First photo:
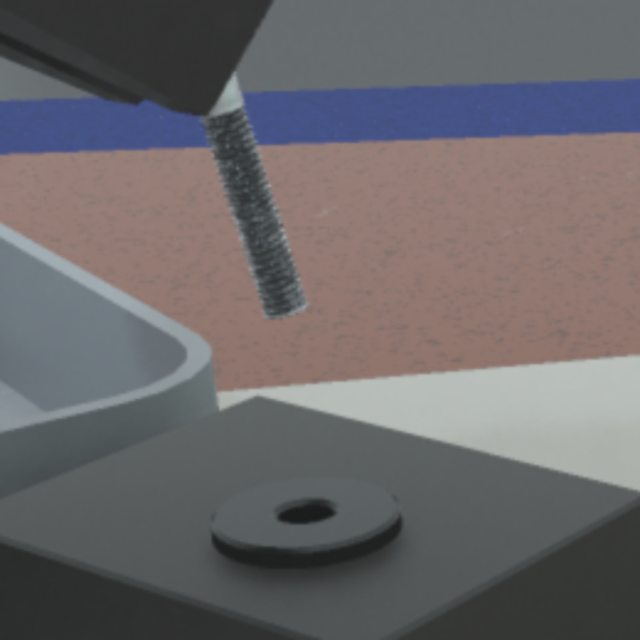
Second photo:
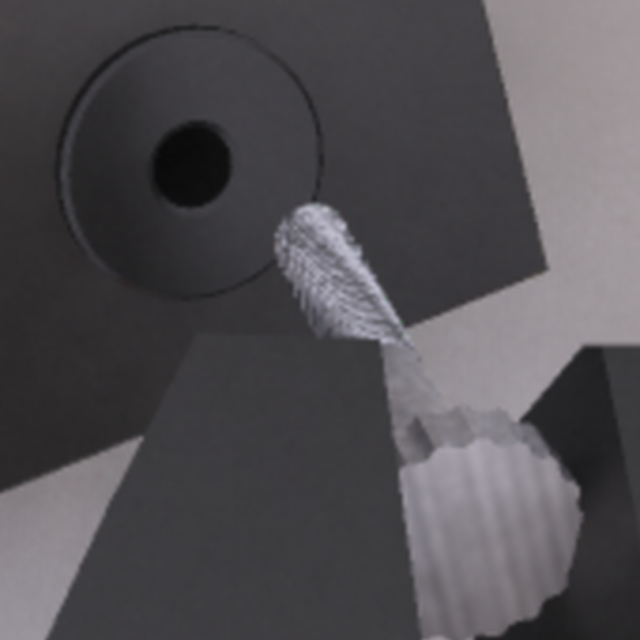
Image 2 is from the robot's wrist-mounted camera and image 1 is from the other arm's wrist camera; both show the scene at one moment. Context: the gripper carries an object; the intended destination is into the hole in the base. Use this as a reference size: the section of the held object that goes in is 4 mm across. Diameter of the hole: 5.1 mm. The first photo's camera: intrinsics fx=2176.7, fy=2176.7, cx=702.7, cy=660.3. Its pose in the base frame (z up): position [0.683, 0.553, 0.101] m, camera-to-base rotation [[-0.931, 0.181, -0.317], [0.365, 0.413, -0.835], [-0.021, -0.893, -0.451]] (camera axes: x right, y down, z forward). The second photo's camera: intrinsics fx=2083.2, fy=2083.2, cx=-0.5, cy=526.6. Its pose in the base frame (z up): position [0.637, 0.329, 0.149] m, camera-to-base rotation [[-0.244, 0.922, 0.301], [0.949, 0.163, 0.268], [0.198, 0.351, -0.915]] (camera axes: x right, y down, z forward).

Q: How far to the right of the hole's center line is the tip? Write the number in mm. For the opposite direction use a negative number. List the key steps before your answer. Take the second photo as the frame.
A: Tip at (309, 237), hole at (195, 169)
Gap along the axis ≈ 18.8 mm
Pushed straight in, it lands at (208, 169)
Its miss has a component of 13.3 px to the right
Scale that way ≈ 15.51 px/mm
Offset = 13.3 / 15.51 = 0.9 mm
So: 0.9
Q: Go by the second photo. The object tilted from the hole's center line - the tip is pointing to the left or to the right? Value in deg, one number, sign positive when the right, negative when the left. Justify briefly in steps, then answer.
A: Tip at (309, 237)
30 mm back along its center line: (453, 513)
If it were straight, that would be at (555, 402)
The difference has a component of 85.7 px to the left
At about 22.82 px/mm, that's 85.7 / 22.82 = 3.8 mm
Its rear end leans asin(3.8 / 30) = 7° that way, so its tip points to the right
So: 7
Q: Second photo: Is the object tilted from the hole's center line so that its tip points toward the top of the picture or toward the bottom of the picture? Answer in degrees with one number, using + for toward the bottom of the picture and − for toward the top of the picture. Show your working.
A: Tip at (309, 237)
30 mm back along its center line: (453, 513)
If it were straight, that would be at (555, 402)
The difference has a component of 110.3 px toward the bottom of the picture
At about 23.11 px/mm, that's 110.3 / 23.11 = 4.8 mm
Its rear end leans asin(4.8 / 30) = 9° that way, so its tip points toward the top of the picture
So: -9
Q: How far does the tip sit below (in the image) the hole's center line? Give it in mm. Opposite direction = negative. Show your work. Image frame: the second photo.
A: Tip at (309, 237), hole at (195, 169)
Gap along the axis ≈ 18.8 mm
Pushed straight in, it lands at (208, 169)
Its miss has a component of 1.3 px toward the bottom of the picture
Scale that way ≈ 16.04 px/mm
Offset = 1.3 / 16.04 = 0.1 mm
So: 0.1
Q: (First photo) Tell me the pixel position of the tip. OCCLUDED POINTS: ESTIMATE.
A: (286, 311)
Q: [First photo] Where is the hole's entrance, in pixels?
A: (305, 510)
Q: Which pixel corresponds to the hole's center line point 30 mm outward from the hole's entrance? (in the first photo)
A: (268, 179)
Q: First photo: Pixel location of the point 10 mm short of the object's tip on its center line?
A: (250, 198)
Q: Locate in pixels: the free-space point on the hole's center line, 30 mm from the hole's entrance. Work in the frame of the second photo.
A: (369, 288)
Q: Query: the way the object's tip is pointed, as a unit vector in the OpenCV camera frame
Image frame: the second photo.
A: [-0.07, -0.50, 0.86]
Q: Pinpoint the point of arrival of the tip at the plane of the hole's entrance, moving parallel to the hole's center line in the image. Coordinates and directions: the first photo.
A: (309, 514)
